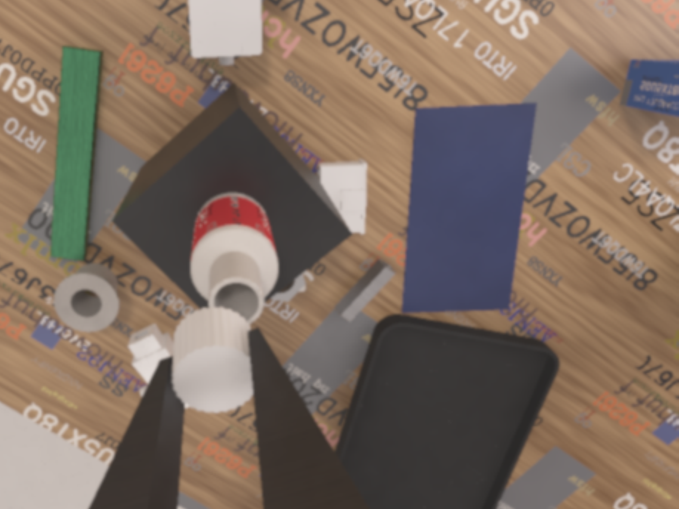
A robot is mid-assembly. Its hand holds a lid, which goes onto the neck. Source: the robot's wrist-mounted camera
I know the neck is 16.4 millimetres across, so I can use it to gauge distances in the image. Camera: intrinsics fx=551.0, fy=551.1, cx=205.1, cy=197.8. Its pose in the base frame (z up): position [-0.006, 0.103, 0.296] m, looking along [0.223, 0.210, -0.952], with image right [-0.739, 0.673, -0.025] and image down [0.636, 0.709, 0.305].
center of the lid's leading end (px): [213, 339]
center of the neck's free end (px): [236, 303]
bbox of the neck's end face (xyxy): [208, 277, 264, 327]
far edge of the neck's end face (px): [236, 327]
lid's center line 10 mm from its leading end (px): [214, 365]
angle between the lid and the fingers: 7°
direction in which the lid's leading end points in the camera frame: [-0.03, -0.42, 0.91]
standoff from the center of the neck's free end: 16 mm
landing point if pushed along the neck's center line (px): [213, 309]
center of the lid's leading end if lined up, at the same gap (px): [237, 332]

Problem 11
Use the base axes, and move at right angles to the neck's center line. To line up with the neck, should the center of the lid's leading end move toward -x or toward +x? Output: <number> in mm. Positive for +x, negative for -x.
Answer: -6

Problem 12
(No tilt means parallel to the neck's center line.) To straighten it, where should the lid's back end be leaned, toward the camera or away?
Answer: It should be leaned toward the camera.

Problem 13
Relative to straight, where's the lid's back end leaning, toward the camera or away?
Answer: It's leaning away from the camera.

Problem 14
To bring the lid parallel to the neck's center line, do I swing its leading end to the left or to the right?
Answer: right

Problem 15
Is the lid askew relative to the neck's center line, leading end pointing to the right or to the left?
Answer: left

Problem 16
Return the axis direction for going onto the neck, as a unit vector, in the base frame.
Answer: [0.00, 0.00, -1.00]

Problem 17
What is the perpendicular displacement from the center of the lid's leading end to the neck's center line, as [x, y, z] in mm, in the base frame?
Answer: [-6.5, 2.7, 0.0]

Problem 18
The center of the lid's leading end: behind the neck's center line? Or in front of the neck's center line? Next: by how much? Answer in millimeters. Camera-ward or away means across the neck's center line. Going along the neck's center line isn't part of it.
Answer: 2 mm behind

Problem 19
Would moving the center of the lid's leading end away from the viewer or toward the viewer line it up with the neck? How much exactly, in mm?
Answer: 2 mm toward

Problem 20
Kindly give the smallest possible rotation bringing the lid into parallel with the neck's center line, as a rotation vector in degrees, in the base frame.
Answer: [7, -2, 0]
